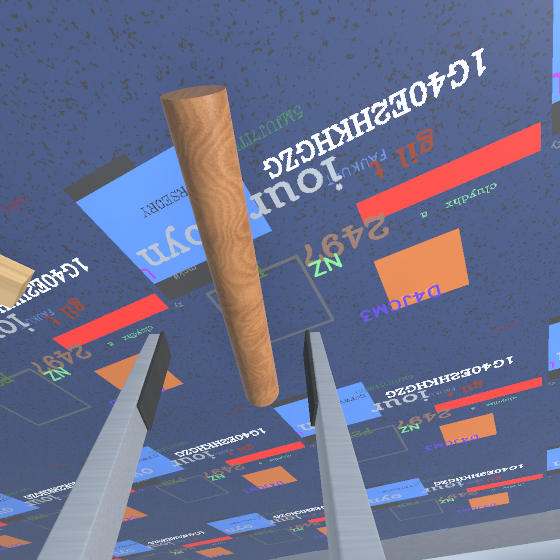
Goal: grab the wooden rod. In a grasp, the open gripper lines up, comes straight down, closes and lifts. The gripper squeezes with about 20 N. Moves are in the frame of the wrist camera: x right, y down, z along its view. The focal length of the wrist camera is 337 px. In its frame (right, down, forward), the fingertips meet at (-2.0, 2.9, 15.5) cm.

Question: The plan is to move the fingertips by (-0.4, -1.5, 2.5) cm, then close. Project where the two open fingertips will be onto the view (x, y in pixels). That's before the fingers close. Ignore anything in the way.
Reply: (177, 306) and (294, 305)

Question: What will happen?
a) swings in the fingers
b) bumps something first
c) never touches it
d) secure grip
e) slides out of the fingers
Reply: e

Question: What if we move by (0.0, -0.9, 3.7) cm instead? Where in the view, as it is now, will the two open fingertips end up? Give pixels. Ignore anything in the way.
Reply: (189, 316) and (299, 315)

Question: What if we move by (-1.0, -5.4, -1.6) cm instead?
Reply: (131, 218) and (283, 218)

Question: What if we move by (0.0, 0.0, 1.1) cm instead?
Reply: (175, 339) and (302, 338)

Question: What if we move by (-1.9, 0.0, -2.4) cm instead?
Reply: (97, 355) and (258, 353)

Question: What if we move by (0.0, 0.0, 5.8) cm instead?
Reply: (198, 326) and (297, 325)
